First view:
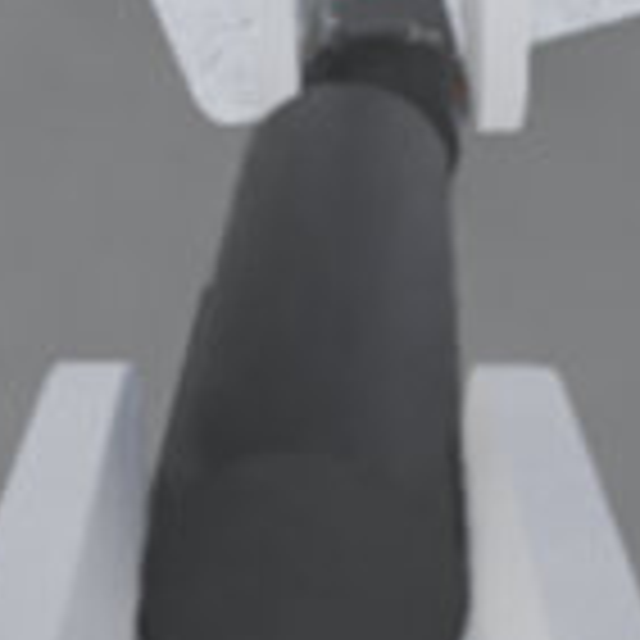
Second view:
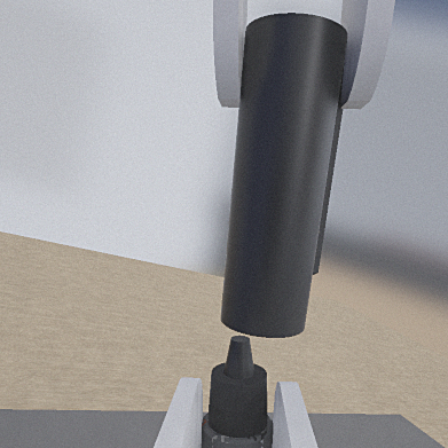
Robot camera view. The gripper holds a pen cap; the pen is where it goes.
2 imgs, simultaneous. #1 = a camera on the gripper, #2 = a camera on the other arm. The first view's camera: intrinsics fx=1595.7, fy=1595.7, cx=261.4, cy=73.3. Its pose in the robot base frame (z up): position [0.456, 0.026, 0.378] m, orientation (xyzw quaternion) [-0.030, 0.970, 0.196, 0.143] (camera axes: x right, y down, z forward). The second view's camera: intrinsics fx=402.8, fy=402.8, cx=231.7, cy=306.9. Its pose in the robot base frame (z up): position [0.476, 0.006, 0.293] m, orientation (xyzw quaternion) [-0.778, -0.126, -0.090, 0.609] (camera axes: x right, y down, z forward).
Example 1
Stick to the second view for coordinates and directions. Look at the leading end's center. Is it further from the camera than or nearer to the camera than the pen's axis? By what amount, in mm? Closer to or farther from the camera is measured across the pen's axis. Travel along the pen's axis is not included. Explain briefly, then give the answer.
The second view: leading end at (262,323), pen at (240,338)
The first view: leading end at (345,180), pen at (396,187)
Let g be the gap along the axis, d the offset away from the second view's camera, and s the offset to the right in the second view
s ≈ 4.1 mm
In the second view it looks 2.9 mm out along the axis: 0.94 g + 0.35 d - 0.01 s = 2.9
In the first view it looks -1.0 mm out along the axis: 0.41 g + 0.9 d - 0.11 s = -1.0
Solving: g = 4.0 mm, d = -2.5 mm
Final answer: Nearer, 2.5 mm
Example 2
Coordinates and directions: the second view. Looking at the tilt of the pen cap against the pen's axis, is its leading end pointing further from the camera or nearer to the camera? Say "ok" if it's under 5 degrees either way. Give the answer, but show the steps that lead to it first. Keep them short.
If it were straight, the pen cap would be seen about 72° from end-on
It's seen about 72° from end-on
Its tail end leans 72 - 72 = 0°
Final answer: ok
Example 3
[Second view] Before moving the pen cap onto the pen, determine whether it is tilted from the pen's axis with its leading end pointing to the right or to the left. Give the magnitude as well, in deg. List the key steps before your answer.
Leading end at (262,323)
30 mm back along its center line: (281,155)
If it were straight, that would be at (270,154)
The difference has a component of 11.6 px to the right
At about 5.96 px/mm, that's 11.6 / 5.96 = 1.9 mm
Its tail end leans asin(1.9 / 30) = 4° that way, so its leading end points to the left
Final answer: Left, 4 degrees
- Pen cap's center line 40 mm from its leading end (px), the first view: (313,498)
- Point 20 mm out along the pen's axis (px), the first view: (412,311)
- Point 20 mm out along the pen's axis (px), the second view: (243,236)
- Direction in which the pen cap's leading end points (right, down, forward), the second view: [-0.09, 0.96, 0.27]
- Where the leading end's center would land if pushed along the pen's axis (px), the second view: (261,344)
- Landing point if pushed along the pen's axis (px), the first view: (343,158)
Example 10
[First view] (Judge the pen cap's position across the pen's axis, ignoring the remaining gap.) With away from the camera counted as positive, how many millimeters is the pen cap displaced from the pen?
-2.9 mm
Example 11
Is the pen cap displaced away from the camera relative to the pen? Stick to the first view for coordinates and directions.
No
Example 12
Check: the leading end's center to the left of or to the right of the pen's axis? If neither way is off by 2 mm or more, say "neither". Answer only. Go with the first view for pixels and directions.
Left
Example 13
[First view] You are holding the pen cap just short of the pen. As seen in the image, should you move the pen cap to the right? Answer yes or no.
Yes
